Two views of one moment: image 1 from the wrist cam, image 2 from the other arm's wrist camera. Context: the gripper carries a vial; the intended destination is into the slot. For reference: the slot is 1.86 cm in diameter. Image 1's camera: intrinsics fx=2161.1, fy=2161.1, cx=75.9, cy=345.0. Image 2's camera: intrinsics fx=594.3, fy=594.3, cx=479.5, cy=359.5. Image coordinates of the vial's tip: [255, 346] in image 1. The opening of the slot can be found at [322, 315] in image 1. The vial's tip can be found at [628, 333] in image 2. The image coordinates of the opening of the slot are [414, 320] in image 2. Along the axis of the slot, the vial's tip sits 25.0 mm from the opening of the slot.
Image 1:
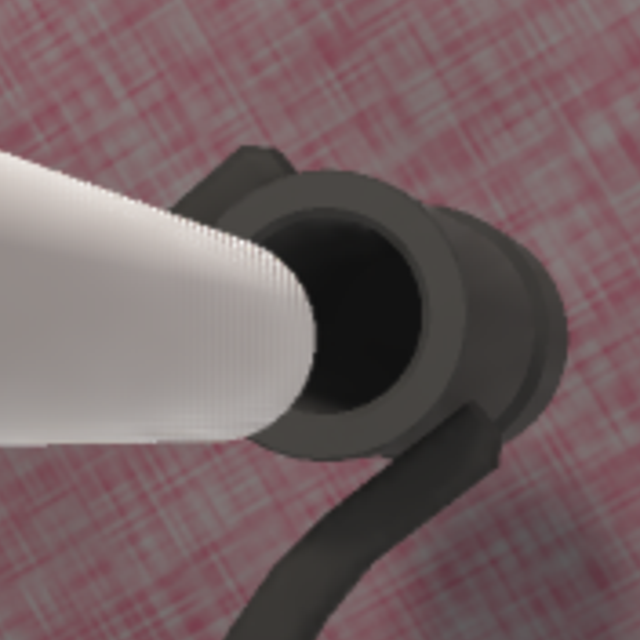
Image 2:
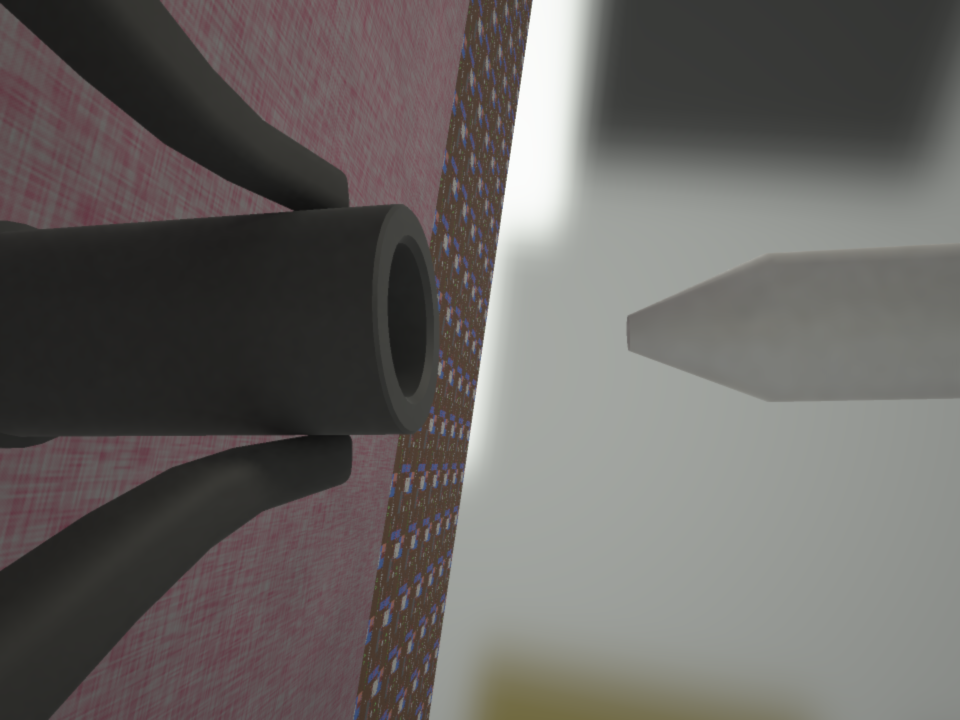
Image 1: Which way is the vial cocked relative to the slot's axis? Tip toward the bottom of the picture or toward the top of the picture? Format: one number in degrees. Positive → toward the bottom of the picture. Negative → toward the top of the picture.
1
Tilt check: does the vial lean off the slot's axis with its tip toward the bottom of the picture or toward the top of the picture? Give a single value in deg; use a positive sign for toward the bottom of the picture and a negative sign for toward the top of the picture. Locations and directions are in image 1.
1
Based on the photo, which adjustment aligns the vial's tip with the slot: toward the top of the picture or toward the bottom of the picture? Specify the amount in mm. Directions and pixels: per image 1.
up, 3.5 mm
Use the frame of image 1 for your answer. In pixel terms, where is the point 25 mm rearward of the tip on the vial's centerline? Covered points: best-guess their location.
[176, 332]
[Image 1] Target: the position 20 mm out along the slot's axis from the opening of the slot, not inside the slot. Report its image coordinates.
[273, 306]
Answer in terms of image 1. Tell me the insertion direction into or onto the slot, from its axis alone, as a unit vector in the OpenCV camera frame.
[0.31, 0.03, 0.95]
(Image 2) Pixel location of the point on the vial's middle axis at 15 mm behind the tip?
[773, 327]
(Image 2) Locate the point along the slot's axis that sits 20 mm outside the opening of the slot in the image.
[581, 314]
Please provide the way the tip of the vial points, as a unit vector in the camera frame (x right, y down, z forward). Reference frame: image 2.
[-0.99, 0.03, 0.15]
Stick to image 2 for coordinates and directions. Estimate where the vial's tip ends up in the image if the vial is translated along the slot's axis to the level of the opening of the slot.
[408, 340]
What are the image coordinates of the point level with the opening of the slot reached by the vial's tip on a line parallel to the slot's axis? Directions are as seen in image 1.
[318, 352]
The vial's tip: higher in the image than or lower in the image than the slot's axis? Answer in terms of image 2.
lower
